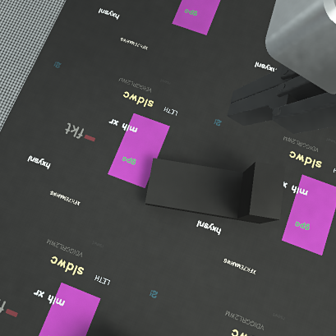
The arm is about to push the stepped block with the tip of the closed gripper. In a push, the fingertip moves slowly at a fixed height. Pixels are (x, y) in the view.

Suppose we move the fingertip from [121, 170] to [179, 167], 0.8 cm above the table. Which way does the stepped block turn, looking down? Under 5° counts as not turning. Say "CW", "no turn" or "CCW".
CW
